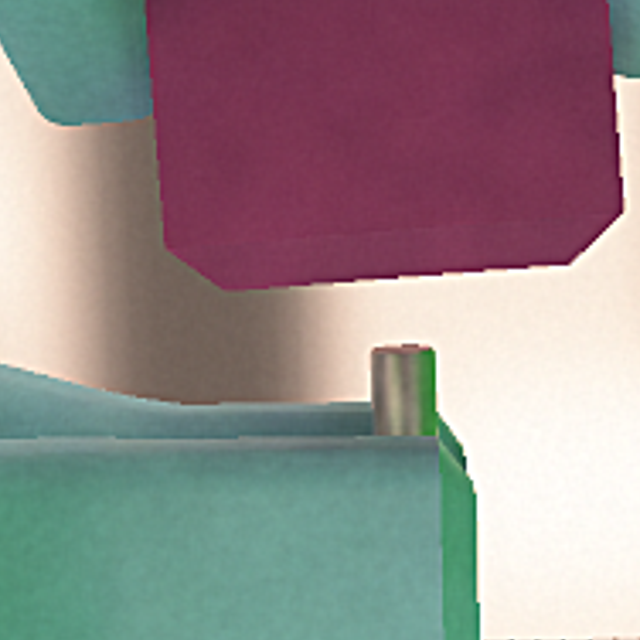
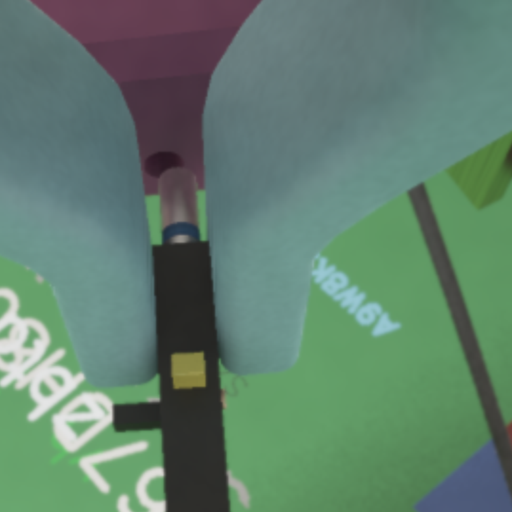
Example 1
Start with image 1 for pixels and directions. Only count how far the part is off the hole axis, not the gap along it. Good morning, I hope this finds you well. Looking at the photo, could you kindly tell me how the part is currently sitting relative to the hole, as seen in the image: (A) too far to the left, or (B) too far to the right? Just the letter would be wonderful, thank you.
A
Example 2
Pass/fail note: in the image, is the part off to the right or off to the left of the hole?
Off to the left
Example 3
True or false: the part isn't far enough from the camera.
True
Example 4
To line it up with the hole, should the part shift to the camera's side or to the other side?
the other side
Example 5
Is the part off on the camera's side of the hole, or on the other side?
the camera's side
